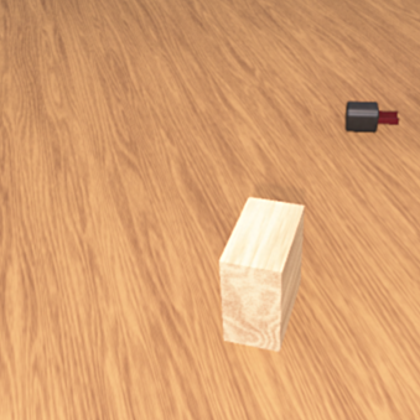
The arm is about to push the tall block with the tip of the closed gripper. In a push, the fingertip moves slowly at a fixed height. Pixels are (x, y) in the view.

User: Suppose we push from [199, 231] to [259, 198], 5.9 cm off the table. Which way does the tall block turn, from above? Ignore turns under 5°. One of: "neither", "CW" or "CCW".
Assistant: CW
